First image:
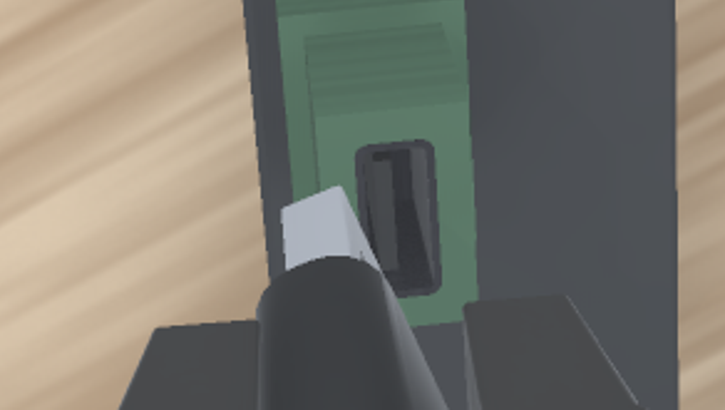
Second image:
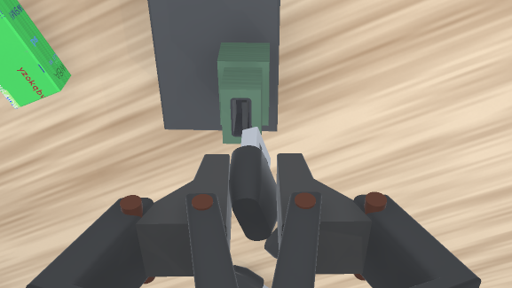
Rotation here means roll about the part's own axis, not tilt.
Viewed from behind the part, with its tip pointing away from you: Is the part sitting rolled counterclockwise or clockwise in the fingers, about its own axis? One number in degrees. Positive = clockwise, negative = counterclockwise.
-18

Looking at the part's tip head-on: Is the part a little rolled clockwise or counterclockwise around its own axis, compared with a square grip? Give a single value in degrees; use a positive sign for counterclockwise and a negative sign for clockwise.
-18

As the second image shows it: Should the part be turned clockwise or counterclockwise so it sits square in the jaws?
clockwise

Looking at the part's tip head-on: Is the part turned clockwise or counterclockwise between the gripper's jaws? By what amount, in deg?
18 degrees clockwise
